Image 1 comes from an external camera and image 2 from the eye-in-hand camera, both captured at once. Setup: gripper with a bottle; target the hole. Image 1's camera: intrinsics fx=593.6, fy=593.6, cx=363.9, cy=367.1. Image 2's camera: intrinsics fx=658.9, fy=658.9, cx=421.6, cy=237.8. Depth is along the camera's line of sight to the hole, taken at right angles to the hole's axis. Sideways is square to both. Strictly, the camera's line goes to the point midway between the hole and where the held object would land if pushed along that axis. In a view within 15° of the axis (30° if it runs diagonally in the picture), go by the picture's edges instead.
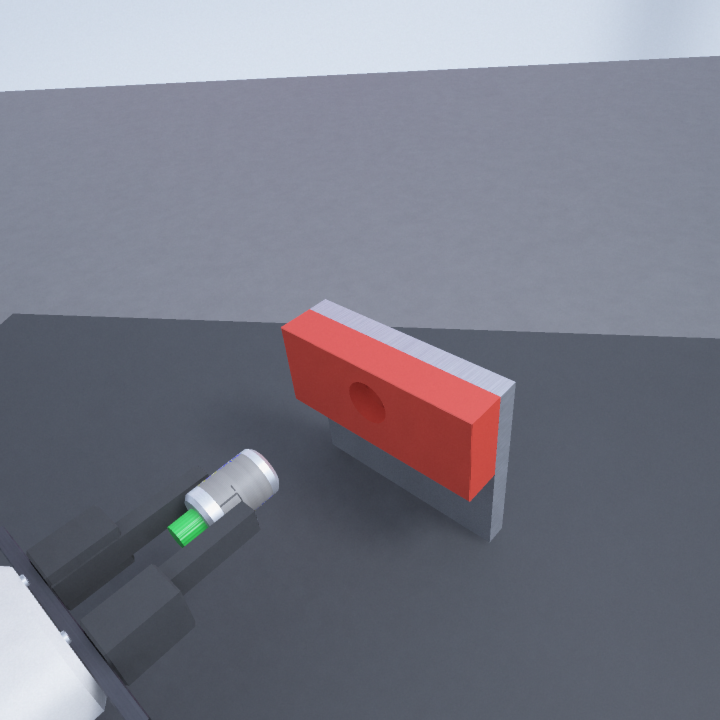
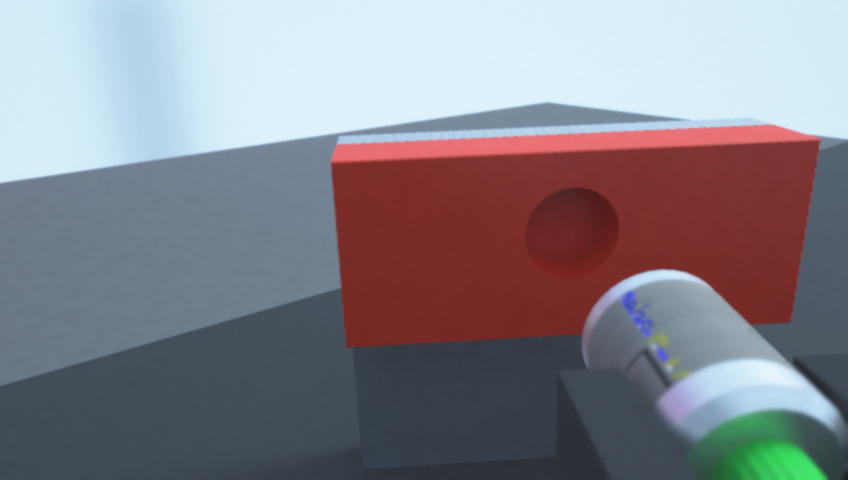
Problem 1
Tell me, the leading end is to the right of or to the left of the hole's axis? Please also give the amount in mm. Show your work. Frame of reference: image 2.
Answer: Leading end at x=649, y=330, hole at x=572, y=233
Gap along the axis ≈ 66.0 mm
Pushed straight in, it lands at x=556, y=217
Its miss has a component of 17.1 px to the left
Scale that way ≈ 3.68 px/mm
Offset = 17.1 / 3.68 = 4.6 mm
=> Left, 4.6 mm
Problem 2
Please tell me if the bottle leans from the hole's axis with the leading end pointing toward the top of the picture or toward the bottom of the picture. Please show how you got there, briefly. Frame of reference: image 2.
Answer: Leading end at x=649, y=330
30 mm back along its center line: x=732, y=444
If it were straight, that would be at x=737, y=436
The difference has a component of 8.0 px toward the bottom of the picture
At about 6.61 px/mm, that's 8.0 / 6.61 = 1.2 mm
Its tail end leans asin(1.2 / 30) = 2° that way, so its leading end points toward the top of the picture
=> Up
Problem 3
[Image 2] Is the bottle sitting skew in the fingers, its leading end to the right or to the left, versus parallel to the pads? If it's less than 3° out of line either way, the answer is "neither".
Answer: neither
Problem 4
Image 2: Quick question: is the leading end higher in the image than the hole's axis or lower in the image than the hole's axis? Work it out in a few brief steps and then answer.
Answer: Leading end at x=649, y=330, hole at x=572, y=233
Gap along the axis ≈ 66.0 mm
Pushed straight in, it lands at x=556, y=217
Its miss has a component of 16.7 px toward the top of the picture
Scale that way ≈ 3.56 px/mm
Offset = 16.7 / 3.56 = 4.7 mm
=> Higher
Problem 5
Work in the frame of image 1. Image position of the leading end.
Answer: x=264, y=467
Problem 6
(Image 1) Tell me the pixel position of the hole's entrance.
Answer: x=367, y=402
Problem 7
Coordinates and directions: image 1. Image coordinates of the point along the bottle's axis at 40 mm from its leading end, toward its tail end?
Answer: x=193, y=525
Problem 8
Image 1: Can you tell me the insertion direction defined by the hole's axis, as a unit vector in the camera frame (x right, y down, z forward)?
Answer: [0.67, -0.51, 0.54]
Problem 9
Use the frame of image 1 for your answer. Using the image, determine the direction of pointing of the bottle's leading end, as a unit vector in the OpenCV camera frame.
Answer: [0.68, -0.53, 0.51]
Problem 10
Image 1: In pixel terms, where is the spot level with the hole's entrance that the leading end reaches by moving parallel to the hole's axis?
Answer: x=359, y=392
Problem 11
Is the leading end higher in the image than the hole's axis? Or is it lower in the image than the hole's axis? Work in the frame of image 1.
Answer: Higher
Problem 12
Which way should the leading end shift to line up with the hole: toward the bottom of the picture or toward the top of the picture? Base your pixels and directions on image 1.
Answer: Down
